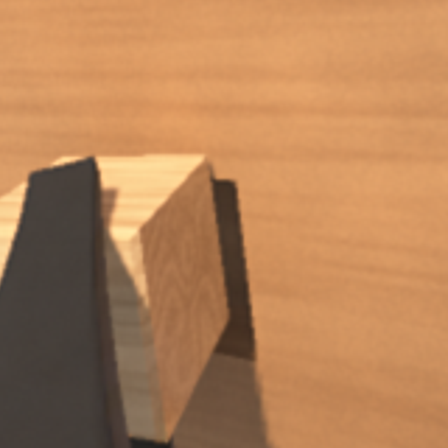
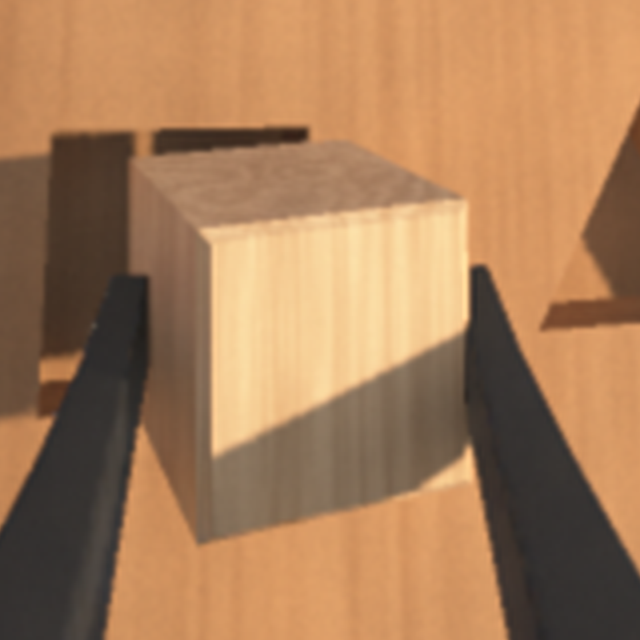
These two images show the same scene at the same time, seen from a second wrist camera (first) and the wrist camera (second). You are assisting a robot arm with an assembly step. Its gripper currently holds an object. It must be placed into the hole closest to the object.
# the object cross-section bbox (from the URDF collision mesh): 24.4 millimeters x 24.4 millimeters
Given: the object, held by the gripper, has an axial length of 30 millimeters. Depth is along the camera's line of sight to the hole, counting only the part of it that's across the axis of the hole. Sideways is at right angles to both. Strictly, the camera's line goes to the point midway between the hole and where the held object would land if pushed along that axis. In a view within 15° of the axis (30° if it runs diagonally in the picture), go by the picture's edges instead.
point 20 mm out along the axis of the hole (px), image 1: (98, 334)
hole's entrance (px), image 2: (181, 264)
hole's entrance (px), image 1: (160, 259)
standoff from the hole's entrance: 2.9 mm
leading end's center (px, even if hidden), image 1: (144, 231)
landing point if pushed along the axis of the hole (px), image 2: (235, 255)
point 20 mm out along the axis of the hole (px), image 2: (212, 306)

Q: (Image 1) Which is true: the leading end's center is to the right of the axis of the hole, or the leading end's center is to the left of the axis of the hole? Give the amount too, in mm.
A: 4.6 mm left

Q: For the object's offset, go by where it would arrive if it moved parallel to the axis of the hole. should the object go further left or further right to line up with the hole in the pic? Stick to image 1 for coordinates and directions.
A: further right
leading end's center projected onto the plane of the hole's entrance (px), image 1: (152, 223)
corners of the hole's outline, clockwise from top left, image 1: (71, 165), (236, 180), (258, 362), (95, 327)

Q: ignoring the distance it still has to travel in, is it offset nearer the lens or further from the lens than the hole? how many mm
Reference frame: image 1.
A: nearer the lens, 3.9 mm

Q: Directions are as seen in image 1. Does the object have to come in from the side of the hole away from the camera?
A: No
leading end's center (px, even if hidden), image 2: (240, 260)

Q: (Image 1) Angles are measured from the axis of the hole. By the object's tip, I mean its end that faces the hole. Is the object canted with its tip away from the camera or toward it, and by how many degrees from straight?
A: Tip away from the camera, 8°
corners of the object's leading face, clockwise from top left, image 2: (137, 164), (335, 146), (336, 350), (136, 383)
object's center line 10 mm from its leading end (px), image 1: (119, 259)

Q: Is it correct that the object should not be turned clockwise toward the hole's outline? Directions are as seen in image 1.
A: No
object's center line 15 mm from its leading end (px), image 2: (284, 306)

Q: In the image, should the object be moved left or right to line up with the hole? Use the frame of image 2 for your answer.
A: Left

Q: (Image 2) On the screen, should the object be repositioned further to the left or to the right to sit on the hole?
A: It should be repositioned further to the left.
